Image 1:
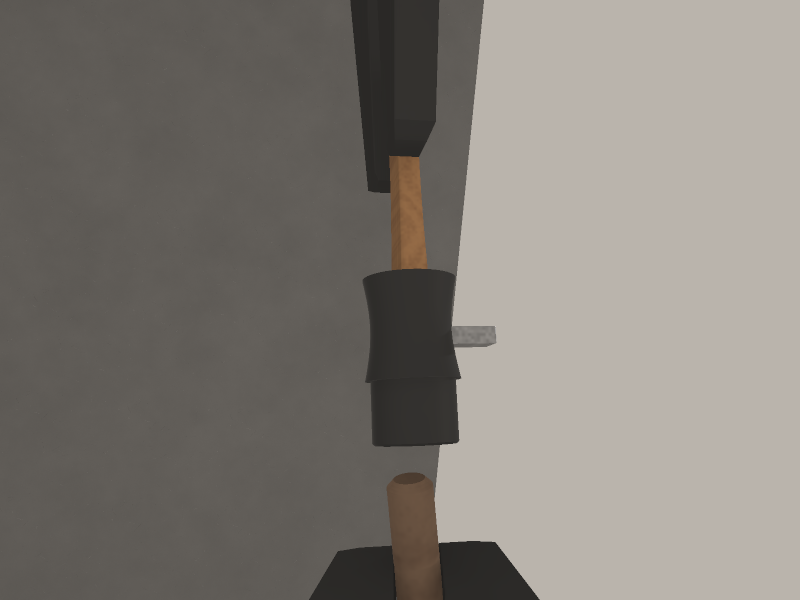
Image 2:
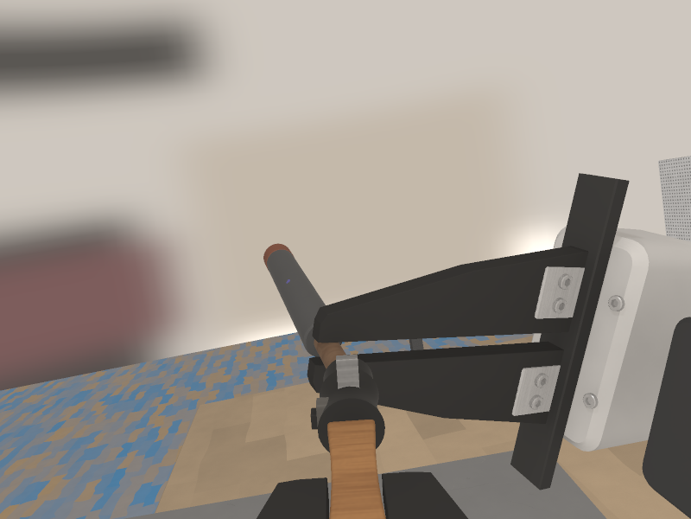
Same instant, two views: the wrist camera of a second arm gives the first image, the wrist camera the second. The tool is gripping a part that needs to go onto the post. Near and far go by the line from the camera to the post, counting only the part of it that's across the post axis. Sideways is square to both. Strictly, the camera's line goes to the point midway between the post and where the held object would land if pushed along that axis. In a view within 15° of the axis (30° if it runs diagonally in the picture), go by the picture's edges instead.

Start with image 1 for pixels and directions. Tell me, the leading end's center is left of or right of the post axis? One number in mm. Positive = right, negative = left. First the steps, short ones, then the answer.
Leading end at (415, 444), post at (409, 478)
Gap along the axis ≈ 4.4 mm
Pushed straight on, it lands at (418, 476)
Its miss has a component of 9.7 px right
Scale that way ≈ 7.39 px/mm
Offset = 9.7 / 7.39 = 1.3 mm
Answer: 1.3

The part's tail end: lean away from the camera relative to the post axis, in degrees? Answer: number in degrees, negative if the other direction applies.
15

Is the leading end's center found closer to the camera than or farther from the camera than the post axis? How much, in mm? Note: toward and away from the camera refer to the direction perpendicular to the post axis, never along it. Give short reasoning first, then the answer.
Image 1: leading end at (415, 444), post at (409, 478)
Image 2: leading end at (348, 379), post at (343, 375)
Let g be the gap along the axis, d the offset away from image 1's camera, and s the offset to the right in image 1
s ≈ 1.3 mm
In image 1 it looks 4.3 mm out along the axis: 0.94 g + 0.35 d = 4.3
In image 2 it looks 0.4 mm across the axis (right is positive): -0.83 d + 0.56 s = 0.4
Solving: g = 4.4 mm, d = 0.4 mm
Answer: 0.4 mm farther

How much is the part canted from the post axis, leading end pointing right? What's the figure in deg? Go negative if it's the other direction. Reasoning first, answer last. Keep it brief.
Leading end at (415, 444)
30 mm back along its center line: (406, 231)
If it were straight, that would be at (395, 221)
The difference has a component of 11.1 px right
At about 7.25 px/mm, that's 11.1 / 7.25 = 1.5 mm
Its tail end leans asin(1.5 / 30) = 3° that way, so its leading end points left
Answer: -3
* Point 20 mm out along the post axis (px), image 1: (395, 331)
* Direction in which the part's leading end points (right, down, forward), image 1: [0.04, 0.98, -0.19]
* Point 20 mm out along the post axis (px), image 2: (369, 420)
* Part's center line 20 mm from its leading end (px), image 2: (350, 422)
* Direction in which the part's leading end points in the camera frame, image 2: [-0.02, -0.21, 0.98]
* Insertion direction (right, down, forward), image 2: [-0.28, -0.29, 0.92]
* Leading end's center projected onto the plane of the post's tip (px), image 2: (343, 370)

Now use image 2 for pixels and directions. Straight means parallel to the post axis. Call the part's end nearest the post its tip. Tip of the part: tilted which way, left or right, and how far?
11° to the right

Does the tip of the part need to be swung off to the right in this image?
No.

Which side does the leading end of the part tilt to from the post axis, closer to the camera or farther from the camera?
Farther

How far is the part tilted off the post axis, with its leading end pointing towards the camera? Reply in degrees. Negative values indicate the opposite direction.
-11
